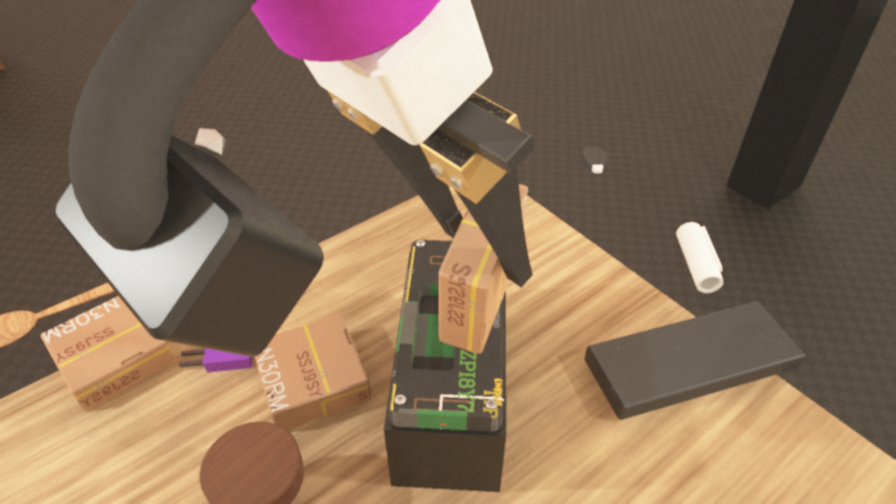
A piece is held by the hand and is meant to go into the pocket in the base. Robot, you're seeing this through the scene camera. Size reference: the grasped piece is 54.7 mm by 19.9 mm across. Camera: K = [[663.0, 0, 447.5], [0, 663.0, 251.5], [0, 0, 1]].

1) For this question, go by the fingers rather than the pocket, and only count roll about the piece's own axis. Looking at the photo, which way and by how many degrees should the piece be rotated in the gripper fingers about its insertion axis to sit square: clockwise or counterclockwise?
clockwise, 26.5°
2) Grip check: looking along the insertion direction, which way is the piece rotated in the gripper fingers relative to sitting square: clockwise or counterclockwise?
Counterclockwise
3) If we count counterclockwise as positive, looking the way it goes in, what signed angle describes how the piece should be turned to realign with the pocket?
16.9°
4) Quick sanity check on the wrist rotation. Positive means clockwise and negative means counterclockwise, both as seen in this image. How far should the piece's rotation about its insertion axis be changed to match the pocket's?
-16.9°
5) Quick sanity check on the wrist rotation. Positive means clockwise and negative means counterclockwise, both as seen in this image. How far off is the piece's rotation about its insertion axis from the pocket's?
16.9°
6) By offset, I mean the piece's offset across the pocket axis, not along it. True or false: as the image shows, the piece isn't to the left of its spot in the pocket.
True
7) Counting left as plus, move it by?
20.8 mm
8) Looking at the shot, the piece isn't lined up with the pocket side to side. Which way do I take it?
Left
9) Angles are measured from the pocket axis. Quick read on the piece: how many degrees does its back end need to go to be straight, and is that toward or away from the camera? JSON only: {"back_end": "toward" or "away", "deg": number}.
{"back_end": "away", "deg": 10.1}
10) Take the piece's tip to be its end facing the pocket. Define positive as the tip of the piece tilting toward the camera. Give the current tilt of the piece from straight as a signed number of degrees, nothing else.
-10.1
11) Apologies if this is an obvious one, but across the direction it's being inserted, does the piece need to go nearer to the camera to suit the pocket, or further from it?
further
